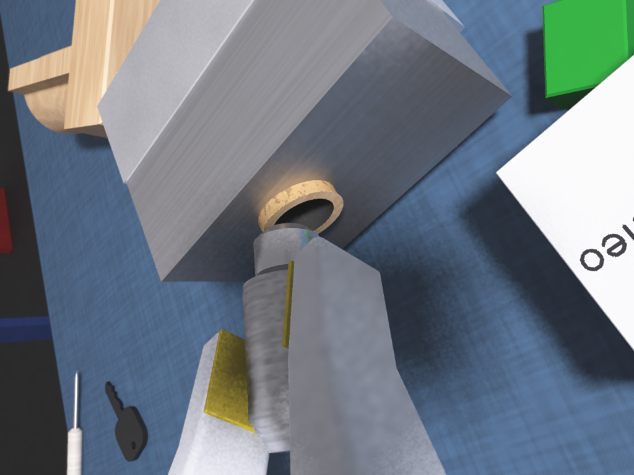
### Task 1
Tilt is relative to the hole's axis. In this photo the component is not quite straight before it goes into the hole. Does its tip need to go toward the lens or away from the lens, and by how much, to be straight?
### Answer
Away from the lens, 2°

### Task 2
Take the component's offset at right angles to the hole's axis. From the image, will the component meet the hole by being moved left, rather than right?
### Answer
No

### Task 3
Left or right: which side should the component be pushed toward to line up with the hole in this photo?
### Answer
right

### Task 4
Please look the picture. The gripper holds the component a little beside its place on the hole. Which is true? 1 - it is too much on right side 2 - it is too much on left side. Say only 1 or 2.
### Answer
2

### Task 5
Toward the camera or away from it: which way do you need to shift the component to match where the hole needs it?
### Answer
Away

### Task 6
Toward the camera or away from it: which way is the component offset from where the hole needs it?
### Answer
Toward

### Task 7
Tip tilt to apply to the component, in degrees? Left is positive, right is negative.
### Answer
+20°

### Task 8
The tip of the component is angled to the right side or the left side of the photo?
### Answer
It is angled to the right side.
